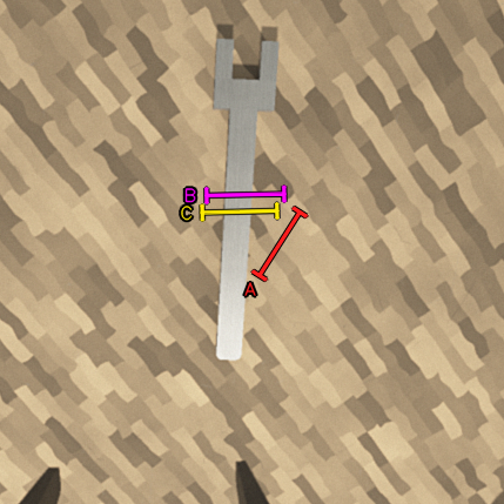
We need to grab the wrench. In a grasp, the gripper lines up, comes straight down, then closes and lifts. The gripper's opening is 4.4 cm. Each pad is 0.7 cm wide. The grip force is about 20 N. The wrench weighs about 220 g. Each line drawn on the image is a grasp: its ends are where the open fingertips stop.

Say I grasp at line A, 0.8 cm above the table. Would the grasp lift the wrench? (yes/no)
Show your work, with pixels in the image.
Open fingertips: (259, 275) and (299, 212)
Way in: clear.
Between the pads: nothing. They close 0.5 cm to the side of it.
Answer: no
